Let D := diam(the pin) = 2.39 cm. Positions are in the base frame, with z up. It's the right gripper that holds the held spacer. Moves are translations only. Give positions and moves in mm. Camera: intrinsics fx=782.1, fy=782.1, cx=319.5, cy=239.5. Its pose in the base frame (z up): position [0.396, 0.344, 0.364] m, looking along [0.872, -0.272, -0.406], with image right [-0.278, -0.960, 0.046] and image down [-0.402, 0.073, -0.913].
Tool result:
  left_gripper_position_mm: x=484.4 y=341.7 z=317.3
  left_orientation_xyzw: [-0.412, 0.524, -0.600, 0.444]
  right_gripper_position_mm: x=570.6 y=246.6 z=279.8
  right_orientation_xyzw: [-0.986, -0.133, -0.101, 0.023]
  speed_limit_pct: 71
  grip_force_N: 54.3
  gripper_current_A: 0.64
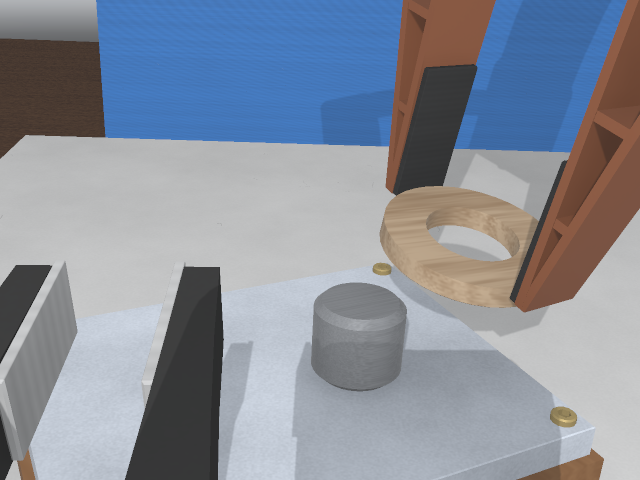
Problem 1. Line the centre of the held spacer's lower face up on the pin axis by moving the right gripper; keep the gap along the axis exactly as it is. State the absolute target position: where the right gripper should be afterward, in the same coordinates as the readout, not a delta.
x=560.2 y=280.5 z=279.8
